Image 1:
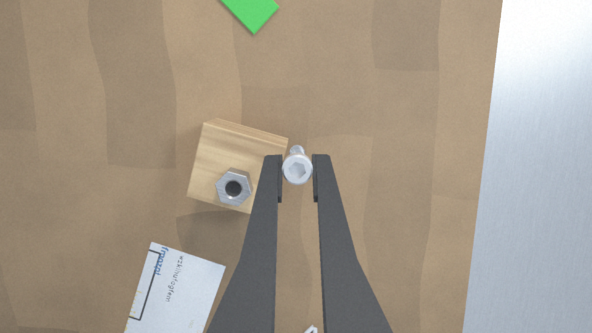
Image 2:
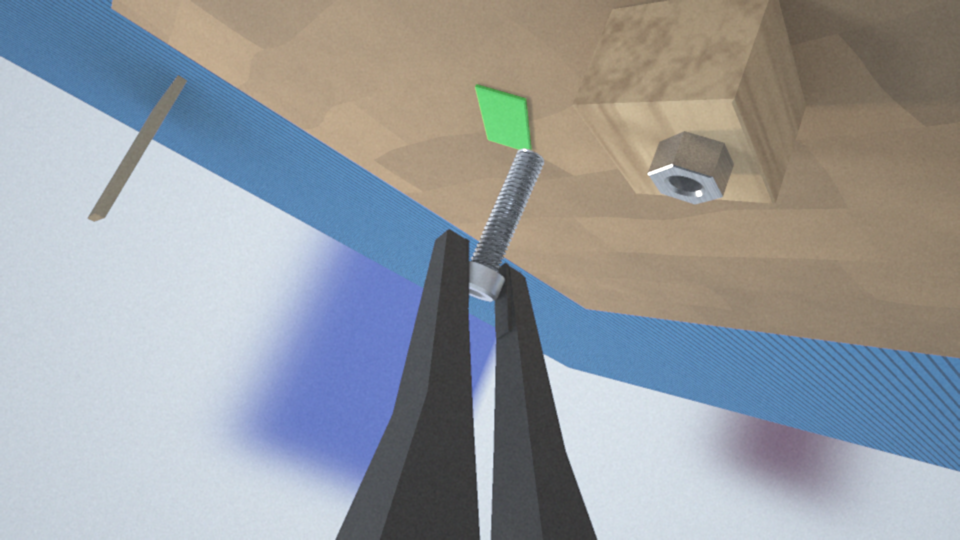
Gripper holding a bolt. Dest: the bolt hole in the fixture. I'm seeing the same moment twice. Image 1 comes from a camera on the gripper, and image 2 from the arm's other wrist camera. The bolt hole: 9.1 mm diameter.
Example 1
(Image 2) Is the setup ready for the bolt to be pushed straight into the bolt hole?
No. Shift the bolt 40.9 mm right and 5.3 mm away from the camera. Then guide it straight in.
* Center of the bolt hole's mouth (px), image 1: (233, 189)
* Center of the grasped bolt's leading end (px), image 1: (297, 152)
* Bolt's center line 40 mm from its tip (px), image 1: (297, 170)
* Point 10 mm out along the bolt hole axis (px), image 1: (229, 194)
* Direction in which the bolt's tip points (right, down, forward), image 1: [0.00, -0.21, 0.98]
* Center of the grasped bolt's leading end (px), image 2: (531, 156)
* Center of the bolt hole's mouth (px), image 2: (684, 186)
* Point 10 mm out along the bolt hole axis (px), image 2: (672, 218)
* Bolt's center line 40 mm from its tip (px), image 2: (473, 291)
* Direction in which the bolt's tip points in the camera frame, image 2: [0.38, -0.90, 0.22]
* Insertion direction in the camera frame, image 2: [0.38, -0.90, 0.22]
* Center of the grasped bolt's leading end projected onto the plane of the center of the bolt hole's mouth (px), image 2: (543, 127)
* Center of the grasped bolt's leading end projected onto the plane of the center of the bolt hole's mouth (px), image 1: (297, 149)
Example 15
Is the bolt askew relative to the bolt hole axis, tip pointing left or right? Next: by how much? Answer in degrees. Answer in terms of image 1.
0°
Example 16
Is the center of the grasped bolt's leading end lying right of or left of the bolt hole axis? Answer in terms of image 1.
Right
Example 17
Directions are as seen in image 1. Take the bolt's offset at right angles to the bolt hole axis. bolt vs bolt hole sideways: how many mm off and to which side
34.9 mm, right
